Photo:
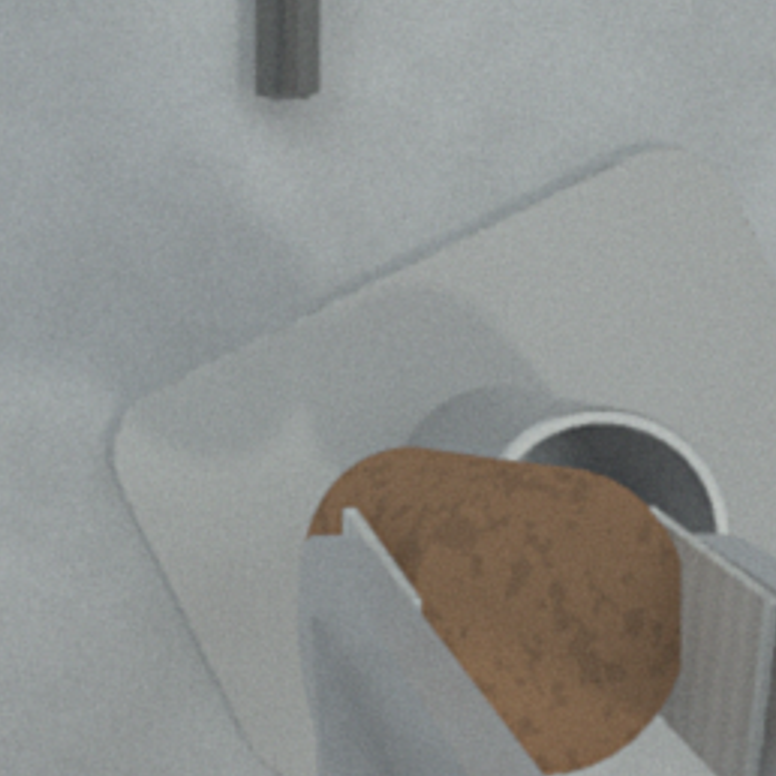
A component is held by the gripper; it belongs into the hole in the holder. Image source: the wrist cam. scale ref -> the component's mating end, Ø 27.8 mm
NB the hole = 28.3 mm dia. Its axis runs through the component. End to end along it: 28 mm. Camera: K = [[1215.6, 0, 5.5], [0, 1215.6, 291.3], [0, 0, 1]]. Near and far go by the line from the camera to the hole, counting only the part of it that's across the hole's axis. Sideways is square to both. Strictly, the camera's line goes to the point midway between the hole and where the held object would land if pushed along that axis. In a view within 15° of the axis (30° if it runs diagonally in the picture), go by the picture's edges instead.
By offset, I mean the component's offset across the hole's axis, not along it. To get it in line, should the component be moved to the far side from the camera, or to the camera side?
To the far side from the camera, 22.7 mm.
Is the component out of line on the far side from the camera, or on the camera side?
On the camera side, 22.7 mm.
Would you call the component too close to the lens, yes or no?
Yes
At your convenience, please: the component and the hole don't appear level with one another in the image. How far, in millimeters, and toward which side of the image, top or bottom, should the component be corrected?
Toward the top, 13.6 mm
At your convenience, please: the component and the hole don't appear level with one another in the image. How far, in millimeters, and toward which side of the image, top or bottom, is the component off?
Toward the bottom, 13.6 mm
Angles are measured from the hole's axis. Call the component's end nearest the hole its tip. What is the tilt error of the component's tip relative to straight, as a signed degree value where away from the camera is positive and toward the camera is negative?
-9°
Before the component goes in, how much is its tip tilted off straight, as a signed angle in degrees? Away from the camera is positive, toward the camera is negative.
-9°
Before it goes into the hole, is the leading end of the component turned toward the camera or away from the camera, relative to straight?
toward
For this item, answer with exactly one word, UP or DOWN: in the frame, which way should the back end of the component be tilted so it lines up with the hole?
DOWN
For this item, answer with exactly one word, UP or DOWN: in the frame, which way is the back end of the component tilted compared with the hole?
UP
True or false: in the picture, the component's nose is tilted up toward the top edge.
False
